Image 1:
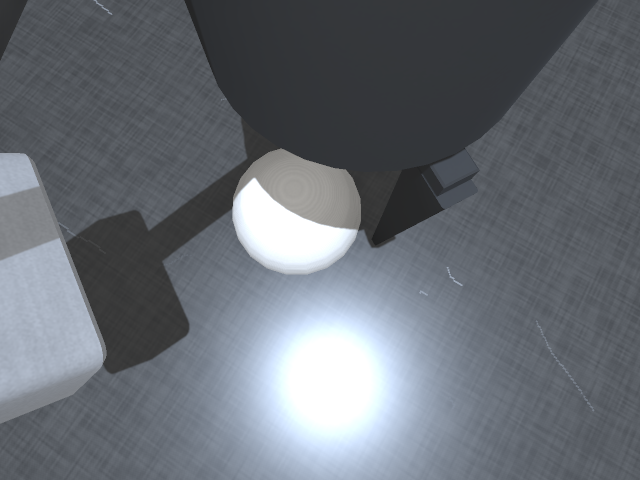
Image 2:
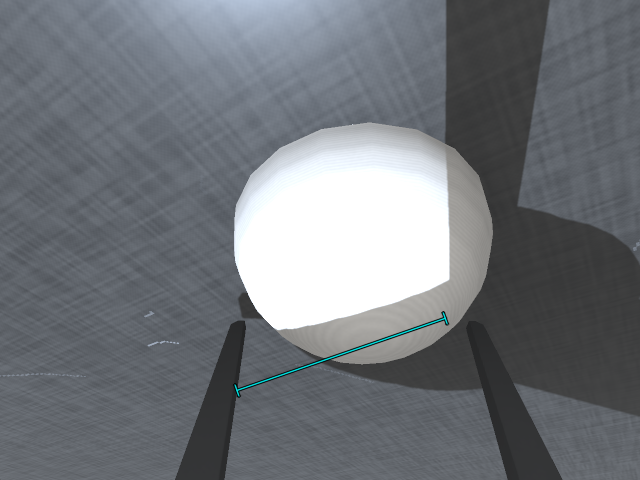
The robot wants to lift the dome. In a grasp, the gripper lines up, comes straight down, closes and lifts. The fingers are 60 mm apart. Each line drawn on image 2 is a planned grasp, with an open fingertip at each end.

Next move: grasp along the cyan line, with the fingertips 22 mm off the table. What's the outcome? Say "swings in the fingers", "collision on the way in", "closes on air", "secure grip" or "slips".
collision on the way in
